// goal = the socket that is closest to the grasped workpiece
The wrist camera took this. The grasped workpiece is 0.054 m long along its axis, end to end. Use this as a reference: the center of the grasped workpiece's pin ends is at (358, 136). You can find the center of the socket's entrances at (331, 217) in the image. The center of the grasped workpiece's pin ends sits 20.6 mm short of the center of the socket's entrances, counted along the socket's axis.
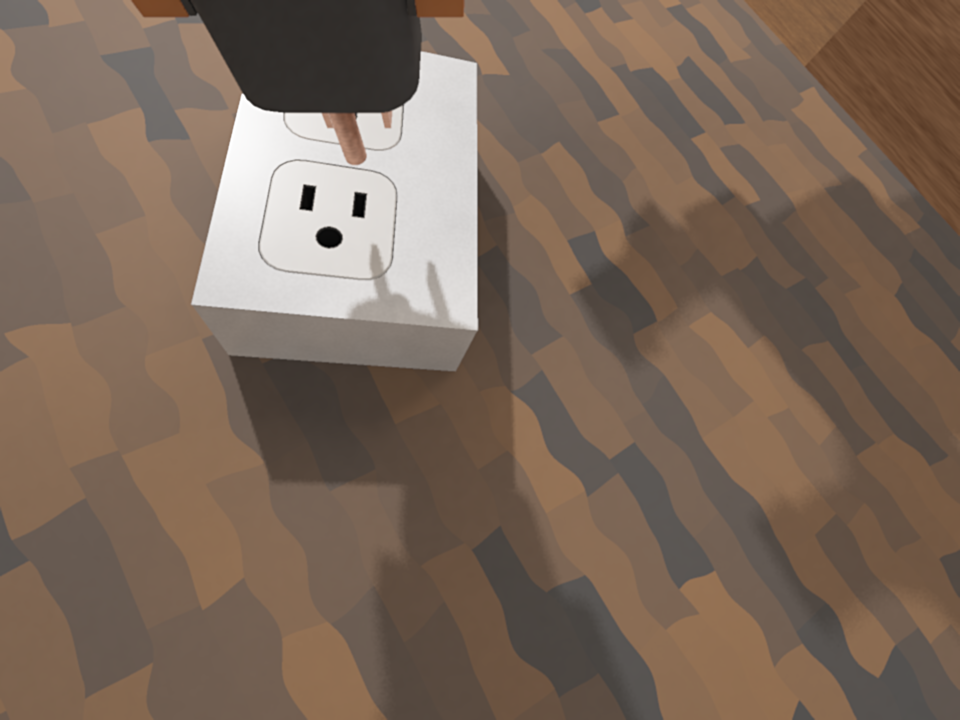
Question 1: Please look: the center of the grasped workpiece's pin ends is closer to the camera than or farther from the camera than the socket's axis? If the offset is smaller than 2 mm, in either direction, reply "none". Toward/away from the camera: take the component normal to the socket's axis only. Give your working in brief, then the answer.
Tip at (358, 136), socket at (331, 217)
Gap along the axis ≈ 20.6 mm
Pushed straight in, it lands at (359, 198)
Its miss has a component of 19.8 px farther from the camera
Scale that way ≈ 3.24 px/mm
Offset = 19.8 / 3.24 = 6.1 mm
Answer: farther
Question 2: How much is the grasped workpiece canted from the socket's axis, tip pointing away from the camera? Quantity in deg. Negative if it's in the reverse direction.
0
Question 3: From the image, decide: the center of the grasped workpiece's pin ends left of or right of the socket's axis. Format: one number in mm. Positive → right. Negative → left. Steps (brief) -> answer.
Tip at (358, 136), socket at (331, 217)
Gap along the axis ≈ 20.6 mm
Pushed straight in, it lands at (359, 198)
Its miss has a component of 29.2 px right
Scale that way ≈ 4.06 px/mm
Offset = 29.2 / 4.06 = 7.2 mm
Answer: 7.2
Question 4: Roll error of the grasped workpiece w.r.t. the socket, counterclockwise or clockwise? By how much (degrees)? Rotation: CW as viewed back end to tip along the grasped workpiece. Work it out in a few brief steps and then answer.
Across its tip, its midline runs from (326, 136) to (391, 136)
Matched to the socket, that would run from (326, 136) to (391, 136)
So it's rolled about 0°
Answer: 0°
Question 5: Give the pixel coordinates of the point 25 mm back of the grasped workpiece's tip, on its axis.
(323, 23)
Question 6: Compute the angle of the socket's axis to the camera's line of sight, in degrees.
37°
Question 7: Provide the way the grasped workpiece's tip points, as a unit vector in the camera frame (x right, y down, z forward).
[0.00, 0.32, 0.95]
